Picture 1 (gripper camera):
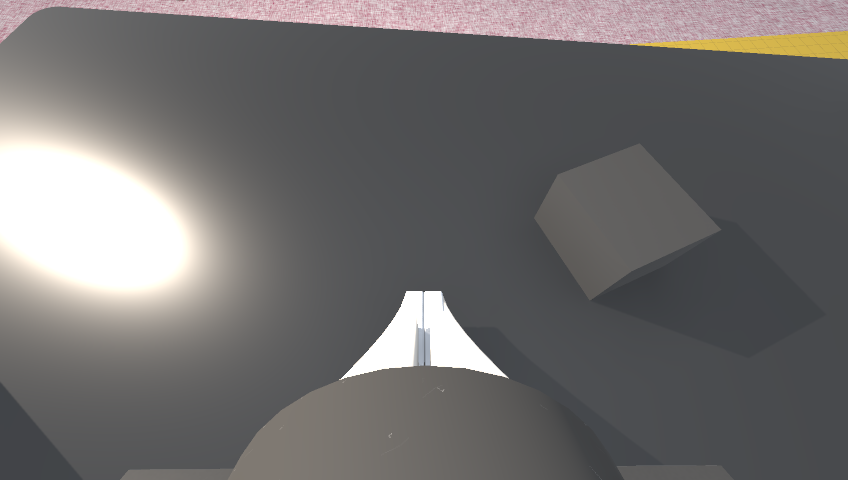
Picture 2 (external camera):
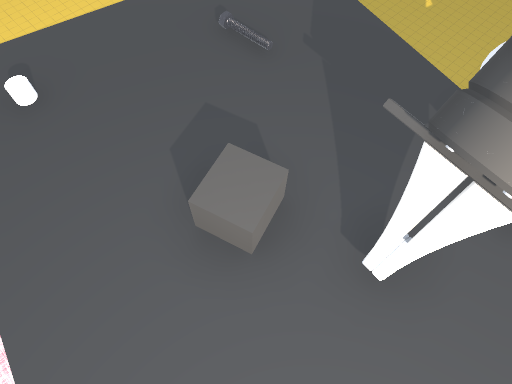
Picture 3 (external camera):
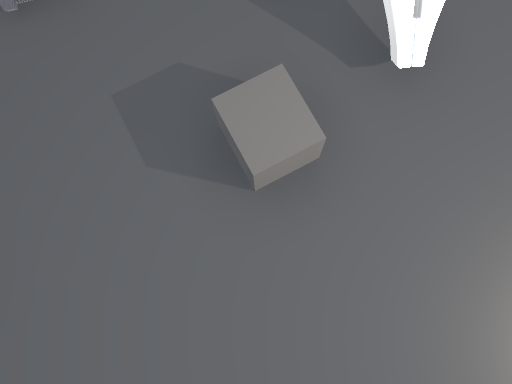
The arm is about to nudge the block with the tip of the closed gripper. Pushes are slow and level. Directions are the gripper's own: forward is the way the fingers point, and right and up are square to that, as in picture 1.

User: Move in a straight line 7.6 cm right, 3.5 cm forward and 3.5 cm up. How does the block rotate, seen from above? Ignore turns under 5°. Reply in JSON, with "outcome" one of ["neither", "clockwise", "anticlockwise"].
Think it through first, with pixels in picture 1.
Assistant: The push goes from (424, 308) to (581, 207).
In picture 1, it goes mostly right.
The center of mass is at (614, 223). Projected to the push's height, it's at (606, 230).
The push's line passes above the center of mass.
Pushing right, above the center of mass, turns it clockwise.
Answer: {"outcome": "clockwise"}
